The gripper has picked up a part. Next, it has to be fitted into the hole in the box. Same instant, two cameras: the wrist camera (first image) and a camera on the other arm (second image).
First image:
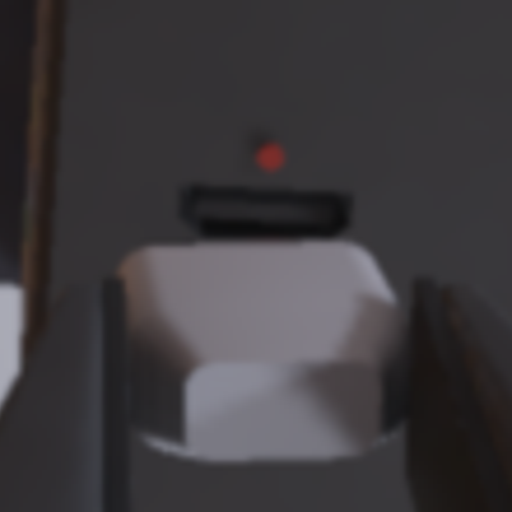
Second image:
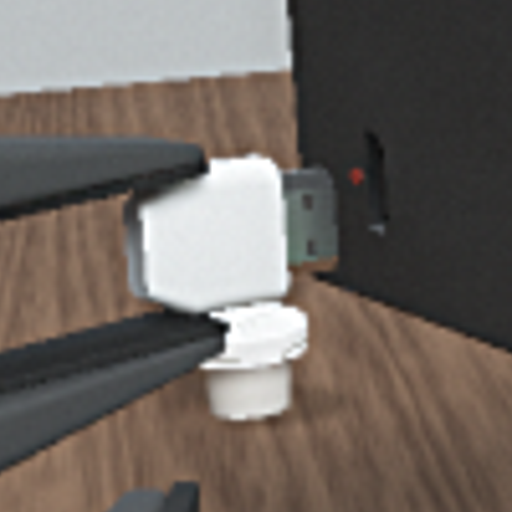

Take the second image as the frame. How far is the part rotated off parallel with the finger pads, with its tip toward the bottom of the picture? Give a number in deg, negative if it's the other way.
3.3

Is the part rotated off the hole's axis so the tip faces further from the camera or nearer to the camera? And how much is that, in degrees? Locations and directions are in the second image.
Nearer, 3.4 degrees

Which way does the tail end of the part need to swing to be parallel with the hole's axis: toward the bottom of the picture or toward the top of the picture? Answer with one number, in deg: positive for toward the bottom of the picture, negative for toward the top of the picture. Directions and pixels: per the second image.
2.9

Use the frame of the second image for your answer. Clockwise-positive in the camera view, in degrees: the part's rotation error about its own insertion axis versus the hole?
-3.7°

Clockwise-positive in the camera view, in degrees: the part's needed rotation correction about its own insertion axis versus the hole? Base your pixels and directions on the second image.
3.7°
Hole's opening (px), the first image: (265, 215)
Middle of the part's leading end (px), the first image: (231, 266)
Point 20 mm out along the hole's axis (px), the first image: (291, 317)
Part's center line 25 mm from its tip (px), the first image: (275, 390)
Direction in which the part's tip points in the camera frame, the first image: [-0.06, -0.16, 0.99]
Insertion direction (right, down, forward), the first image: [-0.02, -0.22, 0.97]
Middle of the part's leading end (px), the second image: (330, 218)
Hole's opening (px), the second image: (376, 182)
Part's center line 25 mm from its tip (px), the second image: (159, 245)
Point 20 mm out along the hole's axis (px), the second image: (249, 209)
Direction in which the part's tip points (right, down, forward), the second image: [0.85, -0.11, 0.52]
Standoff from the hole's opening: 8.3 mm
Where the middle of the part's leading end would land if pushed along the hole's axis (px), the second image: (382, 207)
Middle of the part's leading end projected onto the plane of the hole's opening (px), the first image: (223, 226)
